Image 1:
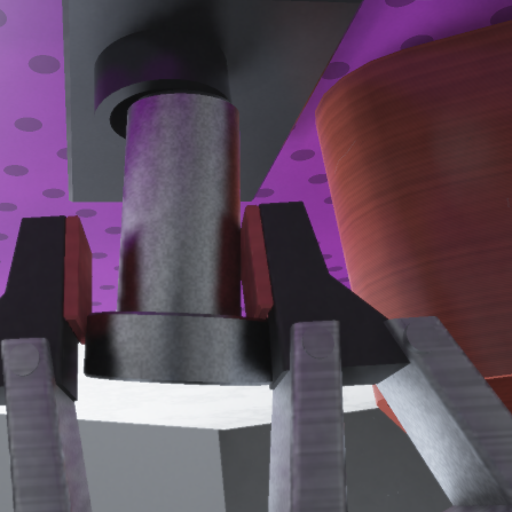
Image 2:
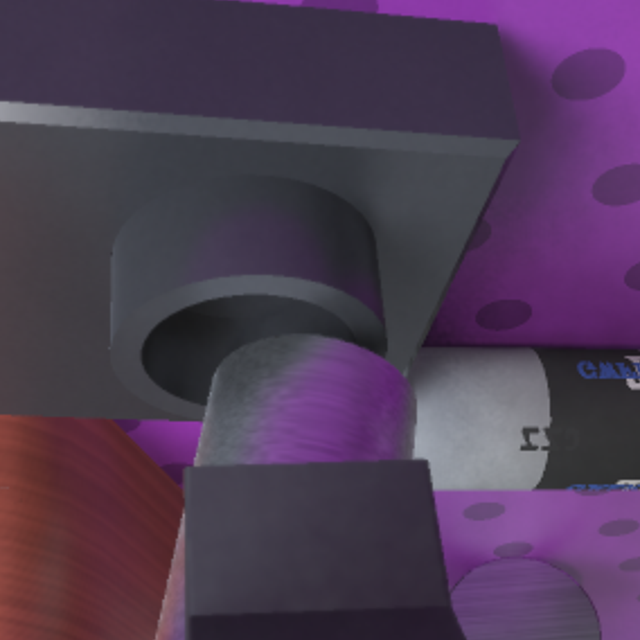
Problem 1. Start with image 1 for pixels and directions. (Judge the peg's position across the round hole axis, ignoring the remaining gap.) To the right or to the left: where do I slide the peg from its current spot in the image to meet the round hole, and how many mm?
To the left, 4.1 mm
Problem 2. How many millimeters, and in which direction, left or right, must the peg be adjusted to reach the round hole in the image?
4.1 mm, left
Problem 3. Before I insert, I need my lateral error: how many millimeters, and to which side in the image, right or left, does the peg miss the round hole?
4.1 mm, right
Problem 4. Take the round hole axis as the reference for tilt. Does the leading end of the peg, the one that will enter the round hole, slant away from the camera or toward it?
toward
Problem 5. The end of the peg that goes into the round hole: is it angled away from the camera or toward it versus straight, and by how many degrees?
Toward the camera, 11°
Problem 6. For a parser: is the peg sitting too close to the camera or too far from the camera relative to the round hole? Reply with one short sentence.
It is too close to the camera.
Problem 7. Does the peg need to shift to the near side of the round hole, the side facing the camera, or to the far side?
far
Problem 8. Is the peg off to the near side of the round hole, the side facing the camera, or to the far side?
near
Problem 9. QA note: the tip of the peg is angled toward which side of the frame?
Right
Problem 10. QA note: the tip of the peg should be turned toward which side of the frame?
Left
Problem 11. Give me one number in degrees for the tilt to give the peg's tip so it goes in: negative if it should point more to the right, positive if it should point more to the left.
+6°
